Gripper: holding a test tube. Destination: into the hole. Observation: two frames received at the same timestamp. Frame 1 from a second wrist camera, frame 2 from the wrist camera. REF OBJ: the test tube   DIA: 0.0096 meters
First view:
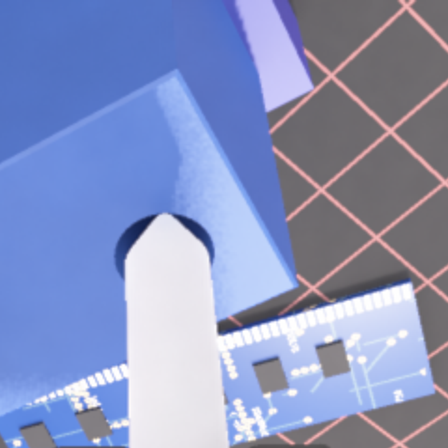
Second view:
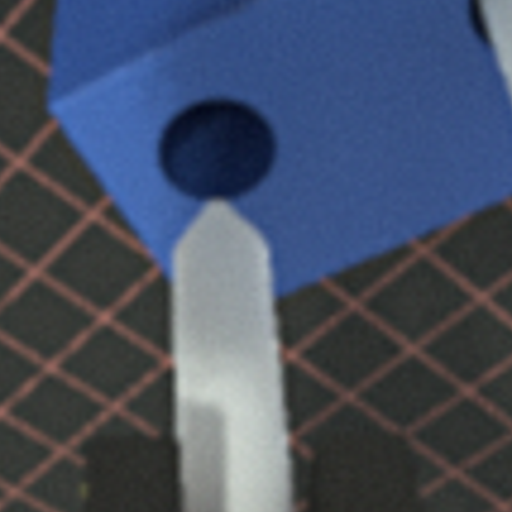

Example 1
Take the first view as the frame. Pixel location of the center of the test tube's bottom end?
[164, 222]
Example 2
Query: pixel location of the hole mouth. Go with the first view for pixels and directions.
[164, 256]
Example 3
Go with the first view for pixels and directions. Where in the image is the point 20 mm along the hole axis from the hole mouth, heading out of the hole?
[170, 361]
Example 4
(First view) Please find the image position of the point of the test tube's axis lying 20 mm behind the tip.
[171, 328]
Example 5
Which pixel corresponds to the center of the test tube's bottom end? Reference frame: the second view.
[217, 209]
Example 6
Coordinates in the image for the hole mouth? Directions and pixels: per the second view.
[216, 151]
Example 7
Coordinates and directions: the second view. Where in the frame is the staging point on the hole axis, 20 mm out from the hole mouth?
[224, 271]
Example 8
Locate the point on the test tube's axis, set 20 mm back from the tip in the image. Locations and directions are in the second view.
[225, 332]
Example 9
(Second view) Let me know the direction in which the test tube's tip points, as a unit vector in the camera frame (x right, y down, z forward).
[0.02, -0.74, 0.68]
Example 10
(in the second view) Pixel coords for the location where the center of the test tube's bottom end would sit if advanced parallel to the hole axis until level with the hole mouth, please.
[216, 200]
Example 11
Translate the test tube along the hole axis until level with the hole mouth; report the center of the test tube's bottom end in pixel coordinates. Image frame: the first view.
[164, 214]
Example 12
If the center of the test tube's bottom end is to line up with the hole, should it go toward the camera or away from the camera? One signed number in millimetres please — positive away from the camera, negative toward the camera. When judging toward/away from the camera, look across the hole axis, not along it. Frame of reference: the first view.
6
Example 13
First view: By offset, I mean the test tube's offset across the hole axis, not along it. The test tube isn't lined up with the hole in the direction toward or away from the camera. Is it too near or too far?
Too near
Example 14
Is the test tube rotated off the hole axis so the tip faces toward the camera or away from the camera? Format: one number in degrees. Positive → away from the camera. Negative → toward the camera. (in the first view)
0
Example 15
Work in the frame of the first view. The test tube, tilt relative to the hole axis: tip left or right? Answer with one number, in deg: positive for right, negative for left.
0
